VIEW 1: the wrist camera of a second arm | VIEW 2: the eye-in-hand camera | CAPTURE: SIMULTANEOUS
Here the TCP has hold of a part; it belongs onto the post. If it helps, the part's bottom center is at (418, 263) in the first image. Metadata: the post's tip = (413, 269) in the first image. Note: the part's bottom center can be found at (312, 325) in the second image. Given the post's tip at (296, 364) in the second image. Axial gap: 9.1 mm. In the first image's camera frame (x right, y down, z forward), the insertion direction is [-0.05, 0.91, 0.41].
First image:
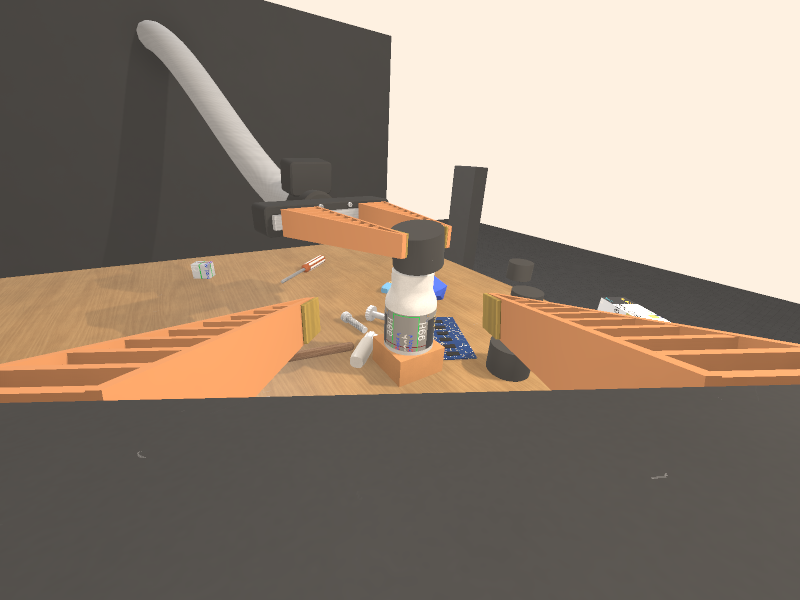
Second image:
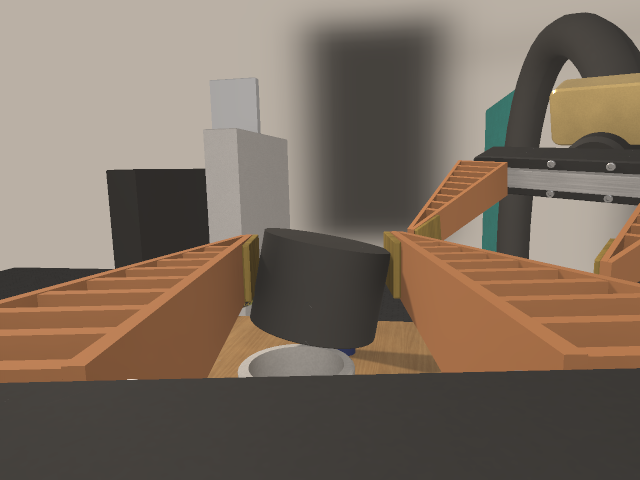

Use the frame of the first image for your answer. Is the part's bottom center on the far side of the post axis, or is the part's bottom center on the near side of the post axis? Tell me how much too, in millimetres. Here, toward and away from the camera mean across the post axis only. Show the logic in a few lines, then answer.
The first image: bottom at (418, 263), post at (413, 269)
The second image: bottom at (312, 325), post at (296, 364)
Let g be the gap along the axis, d the offset away from the first image's camera, and s the offset to the right in the first image
s ≈ 3.8 mm
In the first image it looks 5.4 mm out along the axis: 0.95 g + 0.32 d = 5.4
In the second image it looks 5.7 mm across the axis (right is positive): -0.78 d - 0.62 s = 5.7
Solving: g = 9.2 mm, d = -10.3 mm
Answer: 10.3 mm to the near side
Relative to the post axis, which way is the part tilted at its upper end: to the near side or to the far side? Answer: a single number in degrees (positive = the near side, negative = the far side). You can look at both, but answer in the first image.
11
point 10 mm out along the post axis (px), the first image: (414, 258)
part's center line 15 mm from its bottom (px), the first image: (417, 246)
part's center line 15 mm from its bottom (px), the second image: (320, 282)
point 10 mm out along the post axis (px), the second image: (295, 333)
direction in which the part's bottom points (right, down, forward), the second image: [-0.18, 0.98, 0.10]
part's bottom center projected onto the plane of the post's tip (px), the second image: (313, 352)
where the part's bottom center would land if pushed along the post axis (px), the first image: (417, 273)
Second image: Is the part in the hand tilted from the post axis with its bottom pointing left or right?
left
